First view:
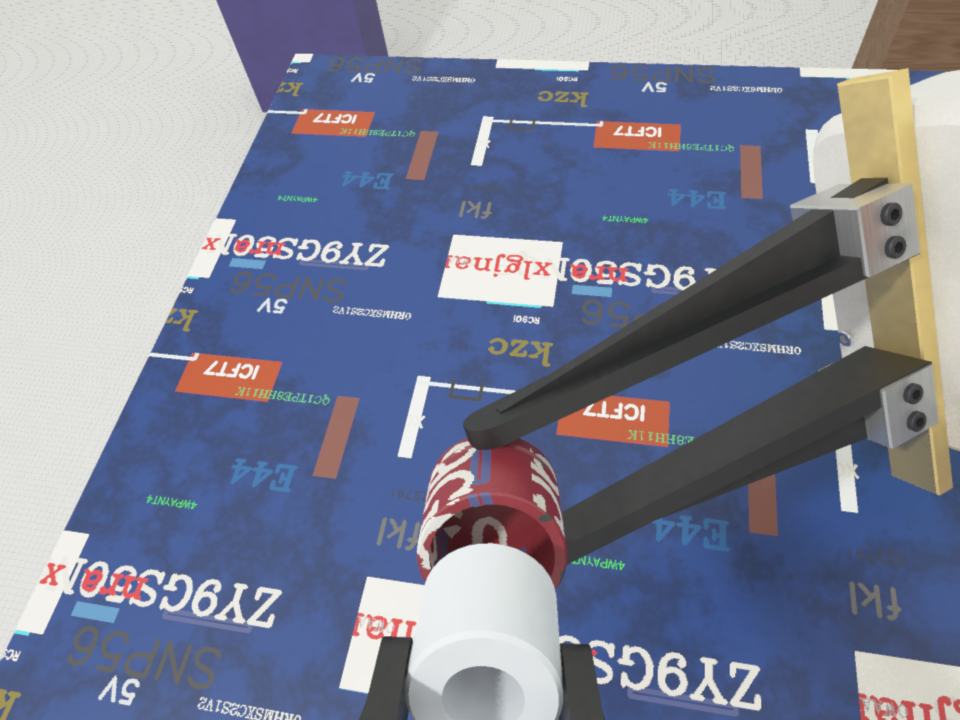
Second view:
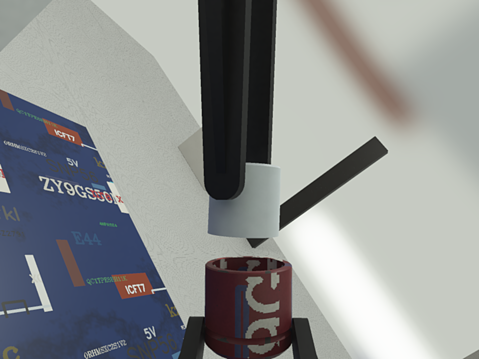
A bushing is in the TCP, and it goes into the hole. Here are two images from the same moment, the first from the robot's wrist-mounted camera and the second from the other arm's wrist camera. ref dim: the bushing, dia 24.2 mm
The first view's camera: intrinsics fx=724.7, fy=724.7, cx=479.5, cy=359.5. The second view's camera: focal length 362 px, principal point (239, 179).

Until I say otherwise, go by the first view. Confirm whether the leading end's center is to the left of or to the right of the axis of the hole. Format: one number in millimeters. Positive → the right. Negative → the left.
0

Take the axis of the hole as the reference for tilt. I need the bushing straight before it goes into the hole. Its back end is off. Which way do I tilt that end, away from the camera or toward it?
Away from the camera.

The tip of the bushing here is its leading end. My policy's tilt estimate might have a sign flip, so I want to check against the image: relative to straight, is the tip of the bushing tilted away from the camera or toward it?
The tip is tilted away from the camera.
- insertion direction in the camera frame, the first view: [0.03, -0.36, 0.93]
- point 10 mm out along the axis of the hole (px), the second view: (248, 233)

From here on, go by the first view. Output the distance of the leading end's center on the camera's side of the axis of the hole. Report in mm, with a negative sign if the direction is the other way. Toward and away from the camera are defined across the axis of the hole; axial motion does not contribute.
-2
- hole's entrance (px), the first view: (491, 558)
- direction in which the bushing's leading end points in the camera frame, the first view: [0.05, -0.33, 0.94]
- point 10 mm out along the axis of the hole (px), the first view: (491, 592)
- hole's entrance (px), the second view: (248, 263)
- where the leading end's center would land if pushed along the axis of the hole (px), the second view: (243, 262)
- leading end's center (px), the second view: (243, 233)
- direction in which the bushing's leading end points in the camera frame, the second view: [-0.04, 1.00, -0.05]
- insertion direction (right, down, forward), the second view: [0.00, 1.00, -0.04]
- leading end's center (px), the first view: (489, 601)
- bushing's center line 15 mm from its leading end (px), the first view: (485, 660)
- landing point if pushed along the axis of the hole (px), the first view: (490, 567)
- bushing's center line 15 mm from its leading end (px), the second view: (244, 189)
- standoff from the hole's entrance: 10 mm
